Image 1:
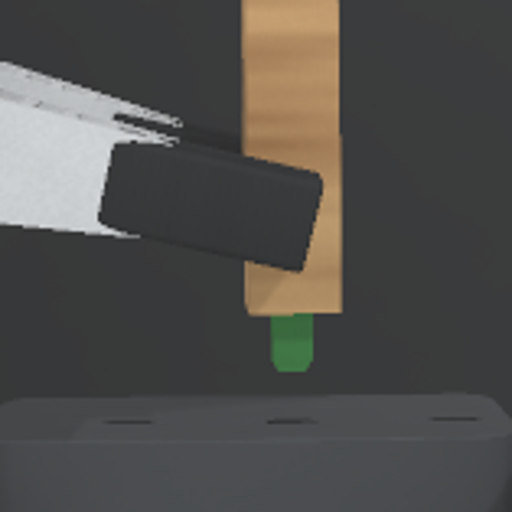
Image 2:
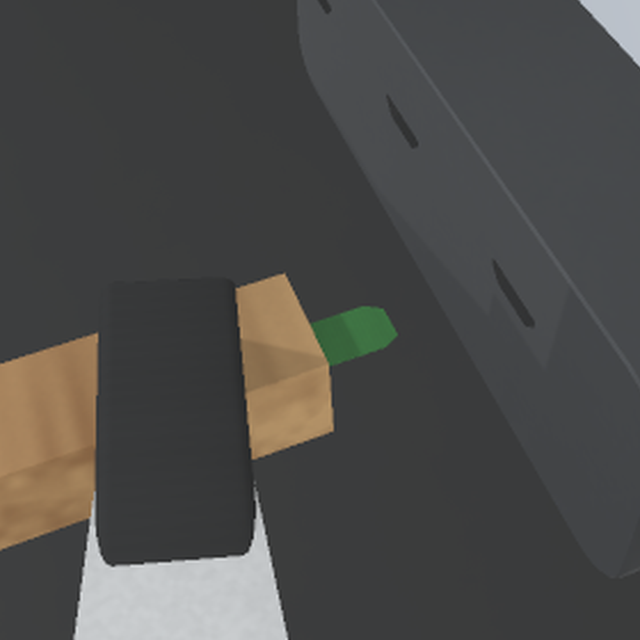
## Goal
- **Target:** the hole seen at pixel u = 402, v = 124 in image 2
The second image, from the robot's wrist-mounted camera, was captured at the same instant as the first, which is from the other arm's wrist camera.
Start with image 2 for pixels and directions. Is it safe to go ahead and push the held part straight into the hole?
Not yet. Twist the held part 3.0 degrees clockwise, as seen from its back end. Shift the held part 18 mm toward the top of the picture and 25 mm nearer to the camera. Then guide it straight in.
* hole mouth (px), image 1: (291, 421)
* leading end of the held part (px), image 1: (291, 371)
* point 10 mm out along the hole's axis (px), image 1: (291, 342)
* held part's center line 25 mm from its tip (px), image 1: (290, 201)
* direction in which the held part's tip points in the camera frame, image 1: [0.02, 0.99, 0.14]
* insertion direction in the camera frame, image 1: [0.02, 0.99, 0.14]
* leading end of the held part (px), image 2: (390, 323)
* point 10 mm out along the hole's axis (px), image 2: (295, 156)
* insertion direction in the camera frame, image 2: [0.94, -0.27, 0.22]
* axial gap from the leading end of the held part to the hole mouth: 0 mm
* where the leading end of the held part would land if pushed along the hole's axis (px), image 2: (391, 323)
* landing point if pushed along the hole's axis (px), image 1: (291, 372)

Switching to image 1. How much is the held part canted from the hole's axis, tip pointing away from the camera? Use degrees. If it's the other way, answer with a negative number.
0.0

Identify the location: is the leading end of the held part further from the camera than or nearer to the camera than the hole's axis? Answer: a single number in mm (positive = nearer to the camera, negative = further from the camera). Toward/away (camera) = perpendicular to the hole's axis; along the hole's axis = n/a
-31

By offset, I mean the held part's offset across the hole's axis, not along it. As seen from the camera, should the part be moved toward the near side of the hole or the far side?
near
